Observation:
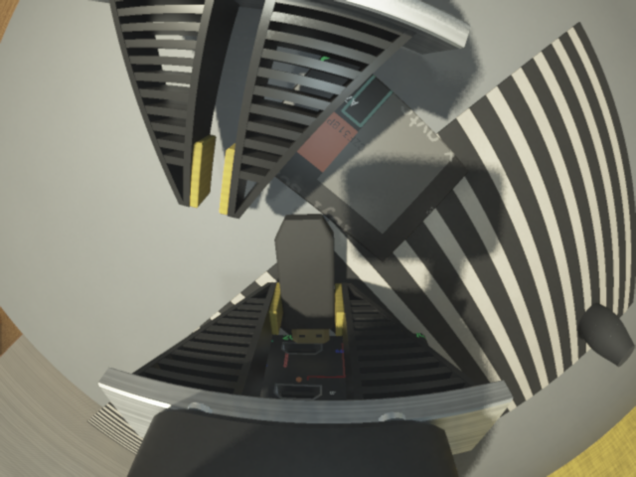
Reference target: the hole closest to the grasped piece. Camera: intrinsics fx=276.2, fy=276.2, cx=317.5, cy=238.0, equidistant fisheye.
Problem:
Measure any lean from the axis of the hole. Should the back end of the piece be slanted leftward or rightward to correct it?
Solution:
It should be slanted rightward.
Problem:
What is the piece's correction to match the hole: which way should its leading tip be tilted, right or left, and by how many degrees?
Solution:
Left, 2.0 degrees
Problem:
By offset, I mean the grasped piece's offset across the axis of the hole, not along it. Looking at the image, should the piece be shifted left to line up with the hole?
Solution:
Yes
